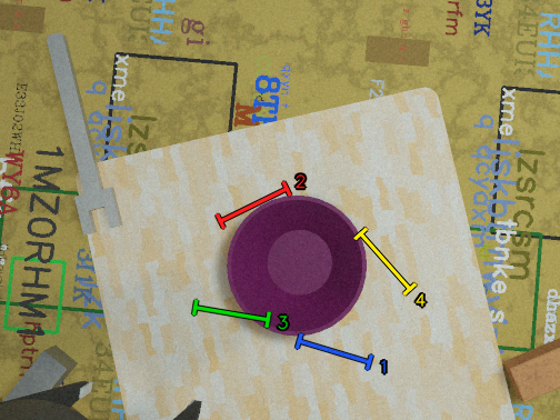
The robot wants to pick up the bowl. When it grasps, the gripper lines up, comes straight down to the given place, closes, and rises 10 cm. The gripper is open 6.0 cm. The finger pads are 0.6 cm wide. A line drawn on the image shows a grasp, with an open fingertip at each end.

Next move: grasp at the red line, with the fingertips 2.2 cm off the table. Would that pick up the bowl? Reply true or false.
false
